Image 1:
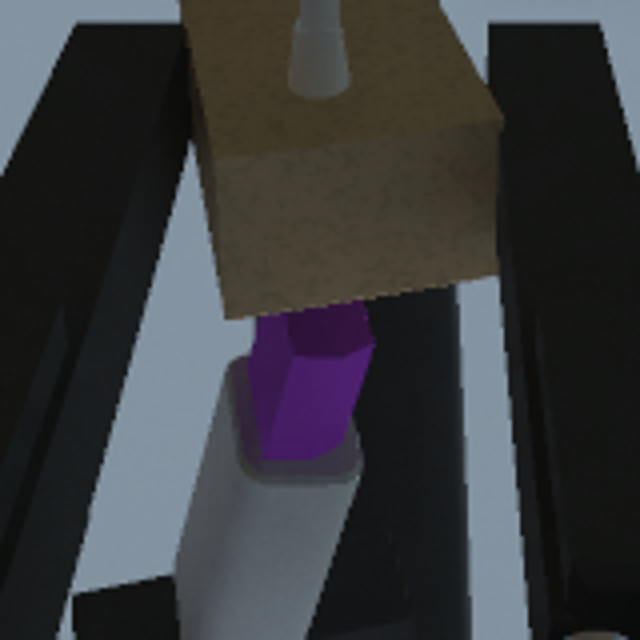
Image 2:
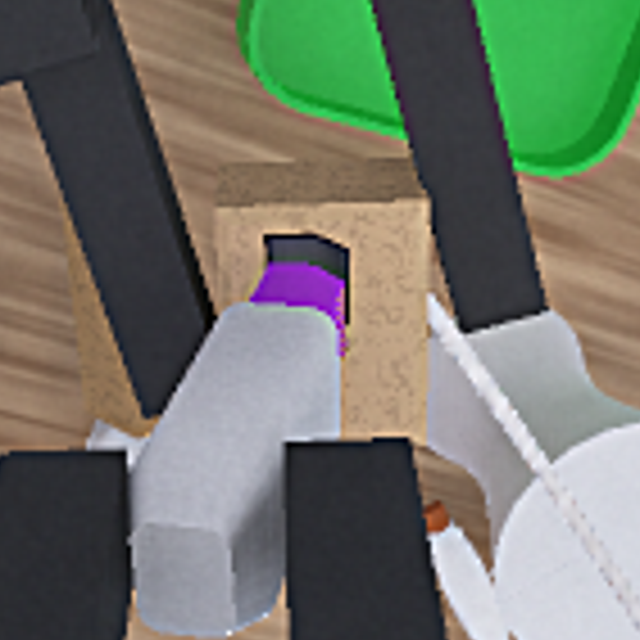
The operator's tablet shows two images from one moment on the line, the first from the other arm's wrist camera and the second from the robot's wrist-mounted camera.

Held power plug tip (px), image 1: (325, 308)
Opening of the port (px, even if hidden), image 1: (323, 246)
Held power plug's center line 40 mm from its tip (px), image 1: (245, 573)
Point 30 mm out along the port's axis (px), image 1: (330, 469)
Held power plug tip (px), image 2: (309, 312)
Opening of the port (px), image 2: (307, 287)
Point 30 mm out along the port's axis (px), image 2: (315, 397)
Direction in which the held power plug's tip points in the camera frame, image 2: [0.21, -0.46, 0.87]
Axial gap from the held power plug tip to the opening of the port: 7.8 mm
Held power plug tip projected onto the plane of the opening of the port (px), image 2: (307, 287)
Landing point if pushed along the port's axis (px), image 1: (323, 246)
